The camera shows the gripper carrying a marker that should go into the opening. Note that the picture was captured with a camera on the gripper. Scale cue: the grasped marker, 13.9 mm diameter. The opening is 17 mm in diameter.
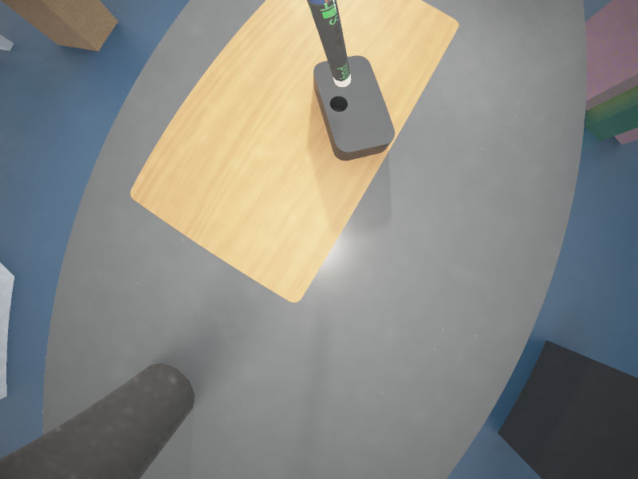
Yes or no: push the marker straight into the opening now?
No. Swing the marker's rear end 8 deg right and 9 deg to the far side, pivoting on its bottom. Then guide it straight in.

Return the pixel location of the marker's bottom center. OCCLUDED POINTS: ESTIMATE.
(342, 79)

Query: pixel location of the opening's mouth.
(338, 103)

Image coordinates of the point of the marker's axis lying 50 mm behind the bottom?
(336, 53)

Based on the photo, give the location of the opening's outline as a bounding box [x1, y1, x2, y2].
[329, 96, 347, 111]

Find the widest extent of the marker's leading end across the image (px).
15 px

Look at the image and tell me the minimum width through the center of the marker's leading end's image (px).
13 px

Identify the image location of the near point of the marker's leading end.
(341, 86)

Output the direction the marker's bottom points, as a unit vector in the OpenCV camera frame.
[0.17, -0.12, 0.98]

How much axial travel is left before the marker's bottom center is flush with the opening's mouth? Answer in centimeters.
4.56 cm

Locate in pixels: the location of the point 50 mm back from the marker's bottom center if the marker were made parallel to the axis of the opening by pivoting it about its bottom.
(348, 45)

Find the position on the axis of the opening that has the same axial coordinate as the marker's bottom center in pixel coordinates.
(342, 80)

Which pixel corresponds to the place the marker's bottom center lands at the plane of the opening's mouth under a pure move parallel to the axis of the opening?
(338, 103)
